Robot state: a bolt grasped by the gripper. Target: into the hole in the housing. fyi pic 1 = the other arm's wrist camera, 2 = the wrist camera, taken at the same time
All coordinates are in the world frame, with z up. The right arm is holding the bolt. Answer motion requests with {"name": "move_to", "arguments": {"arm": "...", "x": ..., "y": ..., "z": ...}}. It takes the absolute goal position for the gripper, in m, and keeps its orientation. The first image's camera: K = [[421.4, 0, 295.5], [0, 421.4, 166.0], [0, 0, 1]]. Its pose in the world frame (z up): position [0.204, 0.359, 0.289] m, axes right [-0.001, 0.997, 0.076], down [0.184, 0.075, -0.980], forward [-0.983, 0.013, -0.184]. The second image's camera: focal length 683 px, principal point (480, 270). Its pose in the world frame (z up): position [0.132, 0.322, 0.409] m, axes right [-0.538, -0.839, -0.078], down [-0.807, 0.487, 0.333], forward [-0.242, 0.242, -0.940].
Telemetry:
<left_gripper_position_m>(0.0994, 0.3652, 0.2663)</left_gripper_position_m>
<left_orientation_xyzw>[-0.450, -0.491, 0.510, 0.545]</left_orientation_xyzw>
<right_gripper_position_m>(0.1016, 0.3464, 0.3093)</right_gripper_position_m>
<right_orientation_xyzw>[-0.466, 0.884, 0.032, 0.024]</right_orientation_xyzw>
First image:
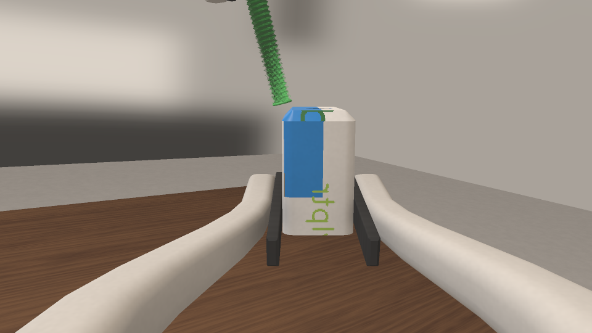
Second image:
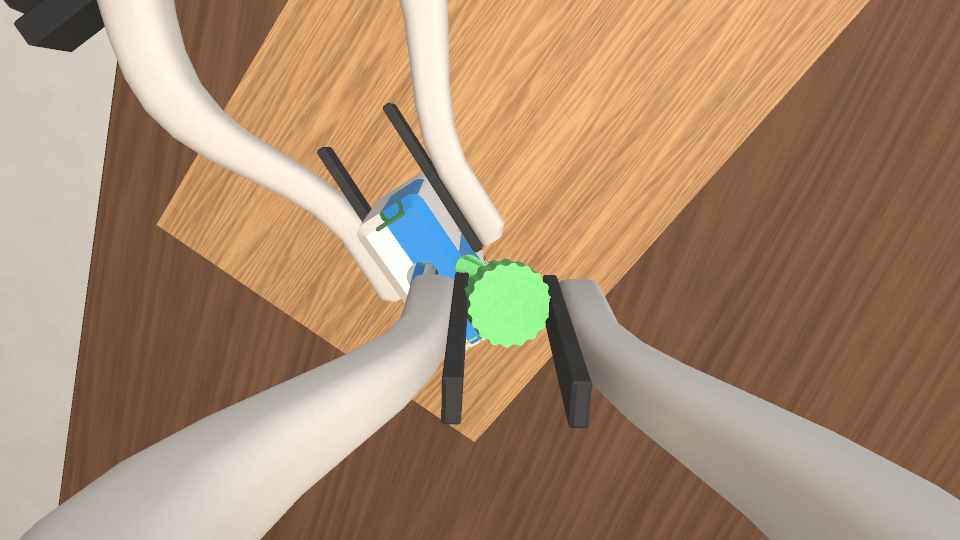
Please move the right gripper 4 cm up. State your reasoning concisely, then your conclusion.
Now at (0.1016, 0.3464, 0.3093)
Move by (0.0000, 0.0000, 0.0400)
x: 0.1016 + 0.0000 = 0.1016
y: 0.3464 + 0.0000 = 0.3464
z: 0.3093 + 0.0400 = 0.3493
Answer: {"name": "move_to", "arguments": {"arm": "right", "x": 0.1016, "y": 0.3464, "z": 0.3493}}

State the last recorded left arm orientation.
[-0.450, -0.491, 0.510, 0.545]
